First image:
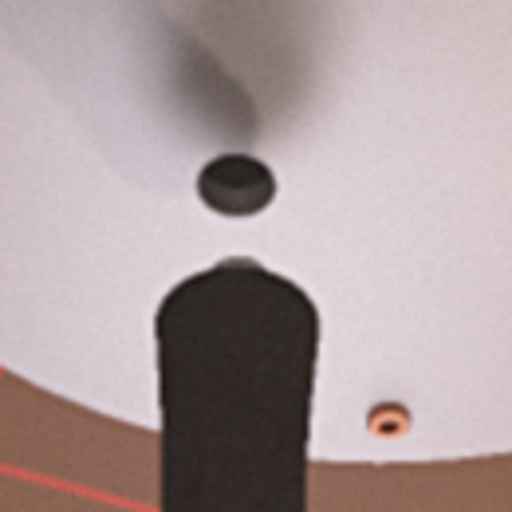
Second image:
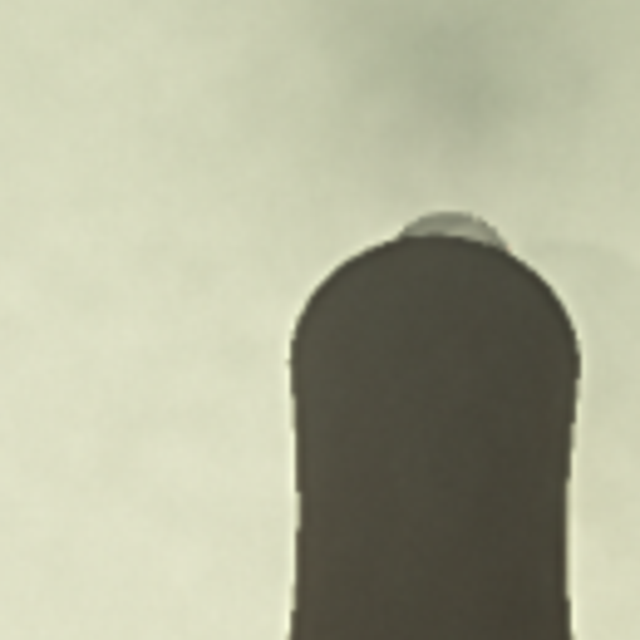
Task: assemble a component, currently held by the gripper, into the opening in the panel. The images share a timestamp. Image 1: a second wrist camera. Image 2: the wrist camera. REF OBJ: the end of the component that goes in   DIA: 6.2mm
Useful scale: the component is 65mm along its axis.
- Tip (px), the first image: (238, 280)
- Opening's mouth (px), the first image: (236, 186)
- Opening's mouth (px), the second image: (449, 273)
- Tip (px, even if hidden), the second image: (435, 317)
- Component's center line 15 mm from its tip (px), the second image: (433, 459)
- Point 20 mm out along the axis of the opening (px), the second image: (448, 449)
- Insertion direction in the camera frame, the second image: [-0.01, -0.57, 0.82]
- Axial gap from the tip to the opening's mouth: 9.4 mm
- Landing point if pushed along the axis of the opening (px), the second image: (436, 241)
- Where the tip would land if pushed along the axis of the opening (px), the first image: (240, 204)

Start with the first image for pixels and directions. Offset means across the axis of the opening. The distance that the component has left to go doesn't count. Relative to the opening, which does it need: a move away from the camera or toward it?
toward

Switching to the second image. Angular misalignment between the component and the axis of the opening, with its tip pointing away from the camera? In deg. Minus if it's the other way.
0.0
